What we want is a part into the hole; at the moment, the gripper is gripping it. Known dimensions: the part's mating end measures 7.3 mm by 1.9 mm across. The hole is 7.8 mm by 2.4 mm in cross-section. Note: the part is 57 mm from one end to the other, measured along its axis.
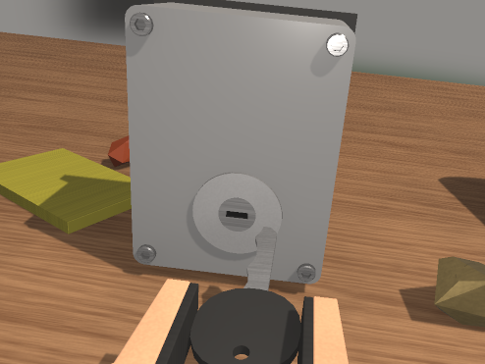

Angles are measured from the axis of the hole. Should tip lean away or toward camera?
away

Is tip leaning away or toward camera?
toward

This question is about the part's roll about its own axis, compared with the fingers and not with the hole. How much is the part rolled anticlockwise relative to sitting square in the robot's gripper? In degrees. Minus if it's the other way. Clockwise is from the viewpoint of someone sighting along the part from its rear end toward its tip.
3

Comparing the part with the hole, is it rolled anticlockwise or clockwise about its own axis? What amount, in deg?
3° anticlockwise

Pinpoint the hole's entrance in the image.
(237, 214)

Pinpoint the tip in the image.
(266, 229)

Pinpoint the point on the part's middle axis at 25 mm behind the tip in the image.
(256, 279)

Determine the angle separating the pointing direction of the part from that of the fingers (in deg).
6

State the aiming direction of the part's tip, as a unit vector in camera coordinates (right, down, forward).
[0.08, -0.45, 0.89]

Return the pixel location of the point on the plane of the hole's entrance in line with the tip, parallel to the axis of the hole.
(269, 217)
